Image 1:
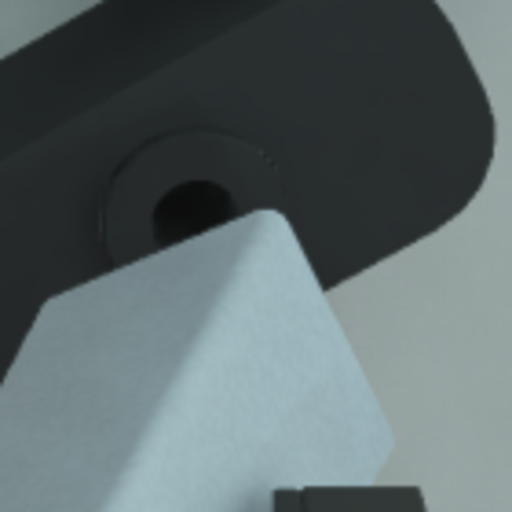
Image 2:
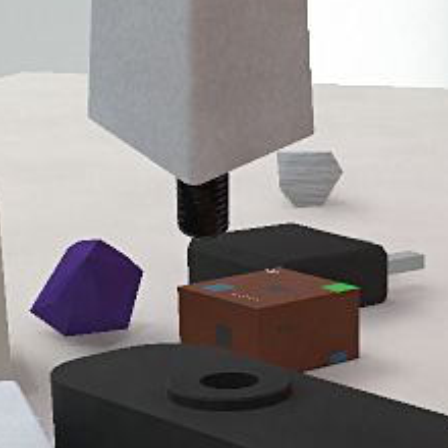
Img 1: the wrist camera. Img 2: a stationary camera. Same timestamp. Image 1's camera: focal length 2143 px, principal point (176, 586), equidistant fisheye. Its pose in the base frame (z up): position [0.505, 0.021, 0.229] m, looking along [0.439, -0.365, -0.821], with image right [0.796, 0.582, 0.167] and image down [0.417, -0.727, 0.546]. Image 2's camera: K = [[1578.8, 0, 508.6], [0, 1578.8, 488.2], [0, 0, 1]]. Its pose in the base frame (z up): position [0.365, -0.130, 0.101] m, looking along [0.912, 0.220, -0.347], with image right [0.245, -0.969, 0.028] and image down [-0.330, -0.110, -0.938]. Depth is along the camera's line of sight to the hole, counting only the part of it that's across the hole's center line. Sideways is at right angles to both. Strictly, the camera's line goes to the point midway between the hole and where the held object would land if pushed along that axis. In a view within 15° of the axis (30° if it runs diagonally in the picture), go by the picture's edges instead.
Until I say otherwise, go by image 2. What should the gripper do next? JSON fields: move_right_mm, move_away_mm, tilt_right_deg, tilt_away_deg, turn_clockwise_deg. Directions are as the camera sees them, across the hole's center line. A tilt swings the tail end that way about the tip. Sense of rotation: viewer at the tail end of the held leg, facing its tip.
{"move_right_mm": 3.1, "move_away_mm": -1.1, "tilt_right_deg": -1, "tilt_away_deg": 24, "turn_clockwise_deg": 0}
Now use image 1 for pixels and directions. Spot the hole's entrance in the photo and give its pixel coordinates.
(195, 222)
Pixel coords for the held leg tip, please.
(260, 298)
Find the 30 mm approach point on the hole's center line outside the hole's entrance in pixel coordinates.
(253, 355)
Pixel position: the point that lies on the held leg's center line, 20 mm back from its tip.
(211, 387)
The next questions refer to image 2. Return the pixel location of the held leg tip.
(203, 225)
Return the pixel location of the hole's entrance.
(229, 380)
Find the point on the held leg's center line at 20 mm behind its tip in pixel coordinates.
(201, 109)
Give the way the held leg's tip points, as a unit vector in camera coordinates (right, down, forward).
[-0.12, 0.72, 0.68]
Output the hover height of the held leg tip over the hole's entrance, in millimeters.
24.3
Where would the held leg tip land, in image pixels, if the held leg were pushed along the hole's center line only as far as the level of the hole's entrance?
(209, 379)
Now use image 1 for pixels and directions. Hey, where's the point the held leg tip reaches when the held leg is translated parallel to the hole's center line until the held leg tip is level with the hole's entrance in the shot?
(212, 195)
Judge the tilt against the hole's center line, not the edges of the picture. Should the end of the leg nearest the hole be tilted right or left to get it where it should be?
left
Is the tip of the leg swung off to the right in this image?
Yes.
